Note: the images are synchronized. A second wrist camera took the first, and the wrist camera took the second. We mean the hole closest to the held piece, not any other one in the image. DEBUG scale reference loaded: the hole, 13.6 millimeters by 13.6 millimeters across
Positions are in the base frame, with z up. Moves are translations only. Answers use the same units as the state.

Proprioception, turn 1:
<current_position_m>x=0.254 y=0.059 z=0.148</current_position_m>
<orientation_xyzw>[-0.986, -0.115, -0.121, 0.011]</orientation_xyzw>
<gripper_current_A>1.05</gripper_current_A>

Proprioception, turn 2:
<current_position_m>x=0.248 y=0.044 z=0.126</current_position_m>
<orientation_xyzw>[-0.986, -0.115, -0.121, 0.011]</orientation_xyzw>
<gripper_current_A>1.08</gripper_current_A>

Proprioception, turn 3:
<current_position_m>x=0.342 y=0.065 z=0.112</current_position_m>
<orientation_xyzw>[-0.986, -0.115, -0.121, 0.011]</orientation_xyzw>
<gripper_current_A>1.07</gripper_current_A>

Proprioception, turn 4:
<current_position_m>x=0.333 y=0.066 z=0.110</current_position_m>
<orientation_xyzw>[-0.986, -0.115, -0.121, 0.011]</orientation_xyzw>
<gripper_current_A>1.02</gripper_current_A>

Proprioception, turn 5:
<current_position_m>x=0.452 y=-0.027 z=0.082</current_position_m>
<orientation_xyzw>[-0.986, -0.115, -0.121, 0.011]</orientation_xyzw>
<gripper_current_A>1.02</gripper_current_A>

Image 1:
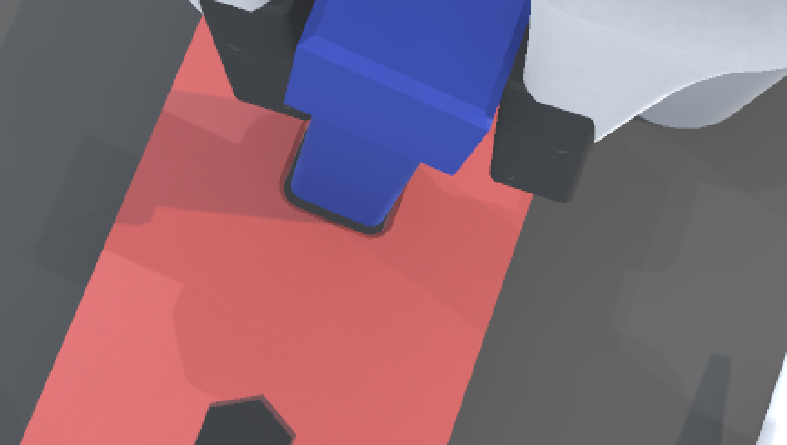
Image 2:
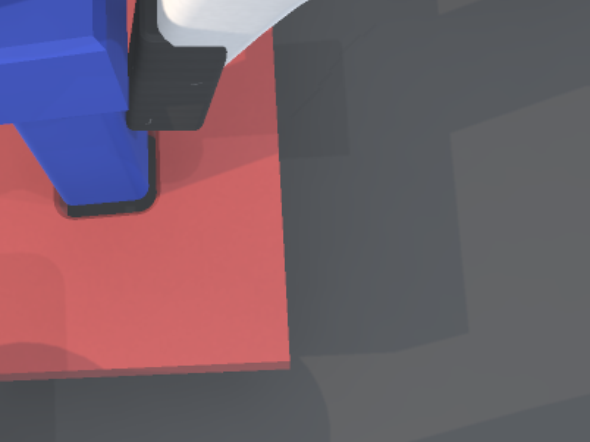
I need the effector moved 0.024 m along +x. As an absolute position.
x=0.476 y=-0.027 z=0.082

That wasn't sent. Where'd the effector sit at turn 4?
x=0.333 y=0.066 z=0.110

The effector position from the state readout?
x=0.452 y=-0.027 z=0.082

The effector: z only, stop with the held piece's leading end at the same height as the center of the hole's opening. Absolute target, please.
x=0.452 y=-0.027 z=0.081
